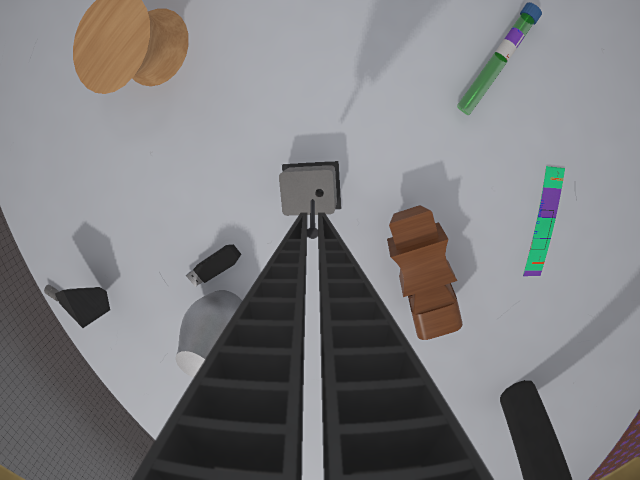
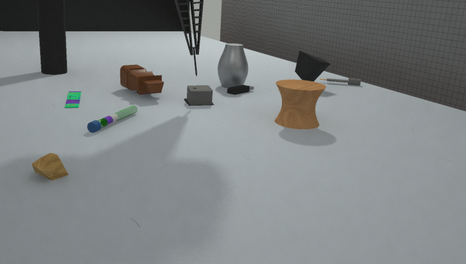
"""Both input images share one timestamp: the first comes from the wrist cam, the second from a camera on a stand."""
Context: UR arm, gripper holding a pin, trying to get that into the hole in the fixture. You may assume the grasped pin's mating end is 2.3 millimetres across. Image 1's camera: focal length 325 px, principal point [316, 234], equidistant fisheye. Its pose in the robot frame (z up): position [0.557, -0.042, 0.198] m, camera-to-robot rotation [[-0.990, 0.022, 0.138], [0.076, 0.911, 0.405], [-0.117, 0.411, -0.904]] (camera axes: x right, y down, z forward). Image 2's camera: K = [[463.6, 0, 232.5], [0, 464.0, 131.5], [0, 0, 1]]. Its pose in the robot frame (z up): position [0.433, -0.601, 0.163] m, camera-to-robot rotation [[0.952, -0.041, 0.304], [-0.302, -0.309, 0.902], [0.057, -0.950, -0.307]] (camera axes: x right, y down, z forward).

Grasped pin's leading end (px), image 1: [312, 199]
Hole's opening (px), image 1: [319, 193]
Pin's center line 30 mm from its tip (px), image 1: [312, 223]
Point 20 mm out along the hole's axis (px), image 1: [315, 201]
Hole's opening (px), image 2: [194, 88]
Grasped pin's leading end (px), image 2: [196, 76]
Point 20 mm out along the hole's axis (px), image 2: [195, 74]
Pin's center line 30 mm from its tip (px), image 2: [194, 54]
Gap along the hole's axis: 16.8 mm
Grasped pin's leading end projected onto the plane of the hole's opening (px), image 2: [196, 88]
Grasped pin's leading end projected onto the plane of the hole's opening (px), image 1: [316, 192]
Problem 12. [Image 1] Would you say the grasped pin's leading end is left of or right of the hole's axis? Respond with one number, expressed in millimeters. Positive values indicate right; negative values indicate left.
-1.6
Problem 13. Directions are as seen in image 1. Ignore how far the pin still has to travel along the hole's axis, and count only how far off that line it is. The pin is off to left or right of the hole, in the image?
Left
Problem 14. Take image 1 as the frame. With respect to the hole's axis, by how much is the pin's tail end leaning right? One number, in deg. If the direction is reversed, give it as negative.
+8
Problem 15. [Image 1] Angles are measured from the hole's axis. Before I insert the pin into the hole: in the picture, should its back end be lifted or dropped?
Lifted
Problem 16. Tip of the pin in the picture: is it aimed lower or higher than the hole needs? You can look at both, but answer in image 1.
higher
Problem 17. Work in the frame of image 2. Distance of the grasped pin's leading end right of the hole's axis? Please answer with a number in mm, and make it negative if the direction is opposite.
+1.7
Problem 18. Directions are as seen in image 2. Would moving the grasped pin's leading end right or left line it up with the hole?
Left
